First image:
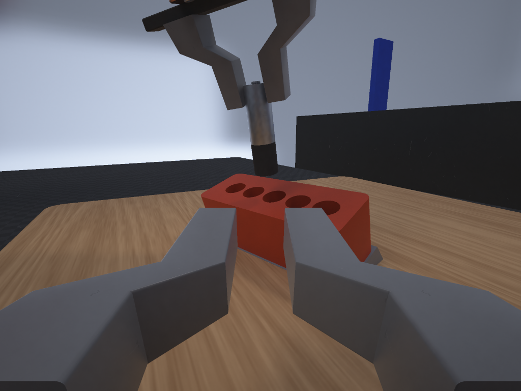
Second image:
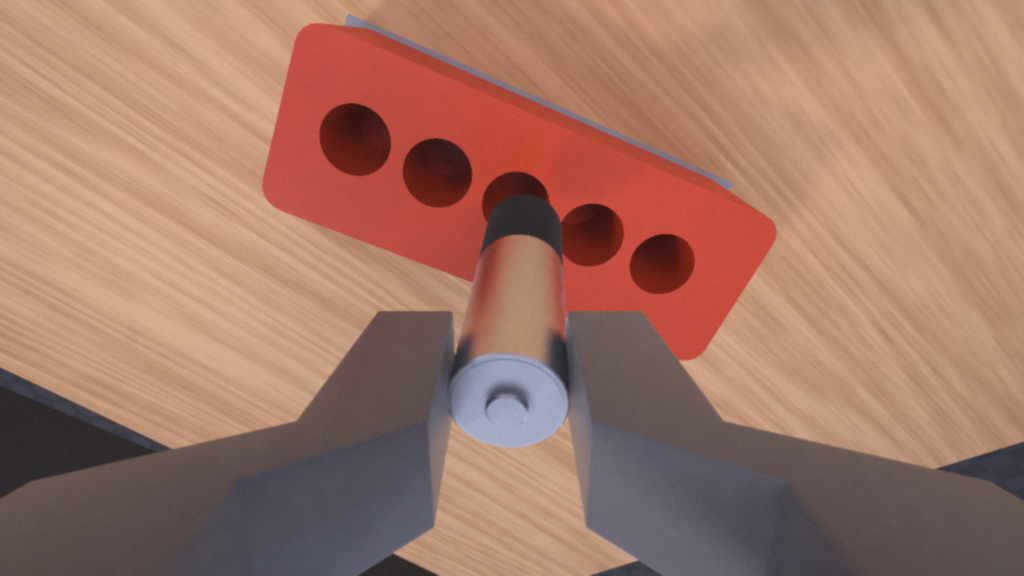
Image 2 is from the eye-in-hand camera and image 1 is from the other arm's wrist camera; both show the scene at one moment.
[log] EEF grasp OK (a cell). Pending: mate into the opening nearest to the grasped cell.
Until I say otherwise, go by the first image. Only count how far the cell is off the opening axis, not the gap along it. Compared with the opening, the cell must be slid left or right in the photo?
Right
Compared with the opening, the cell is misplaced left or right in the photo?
Left
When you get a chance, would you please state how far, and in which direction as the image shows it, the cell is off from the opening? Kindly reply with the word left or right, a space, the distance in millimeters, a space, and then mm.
left 1.3 mm
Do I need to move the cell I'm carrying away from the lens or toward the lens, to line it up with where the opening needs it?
I need to move it toward the lens.
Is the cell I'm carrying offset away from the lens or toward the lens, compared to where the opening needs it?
It's offset away from the lens.
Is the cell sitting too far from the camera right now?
Yes
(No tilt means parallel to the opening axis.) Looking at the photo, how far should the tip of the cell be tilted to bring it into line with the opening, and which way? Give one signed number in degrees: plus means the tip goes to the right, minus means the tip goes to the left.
6°
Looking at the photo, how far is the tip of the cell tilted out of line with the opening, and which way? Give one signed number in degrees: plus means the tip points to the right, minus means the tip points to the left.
-6°
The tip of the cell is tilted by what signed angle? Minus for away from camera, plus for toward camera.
+4°
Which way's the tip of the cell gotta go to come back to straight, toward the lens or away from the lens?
Away
